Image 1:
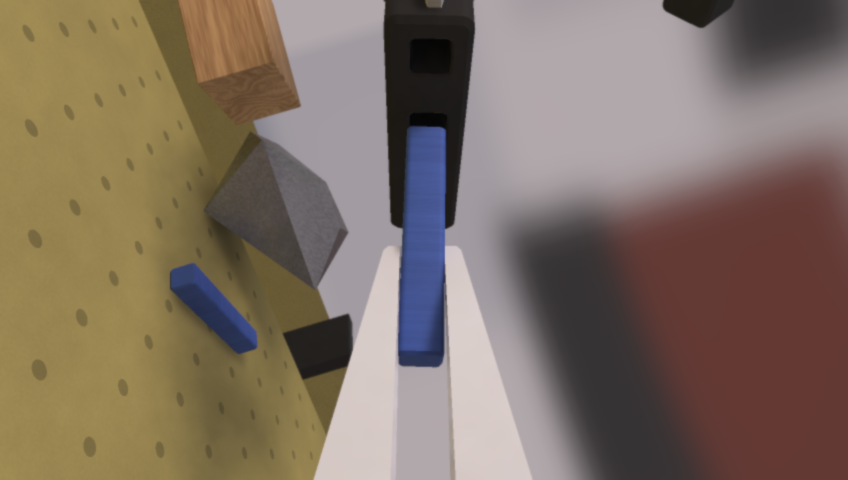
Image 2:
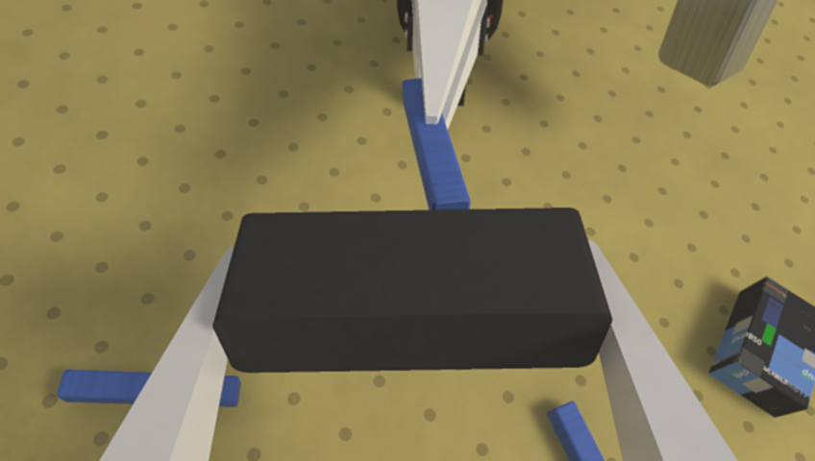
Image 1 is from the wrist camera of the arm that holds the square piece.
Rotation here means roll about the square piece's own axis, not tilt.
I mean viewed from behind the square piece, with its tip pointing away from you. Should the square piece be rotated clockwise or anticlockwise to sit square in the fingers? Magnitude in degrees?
2° anticlockwise
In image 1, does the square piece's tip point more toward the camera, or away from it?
away
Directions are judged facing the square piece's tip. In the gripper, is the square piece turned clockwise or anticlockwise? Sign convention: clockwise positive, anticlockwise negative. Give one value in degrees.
-2
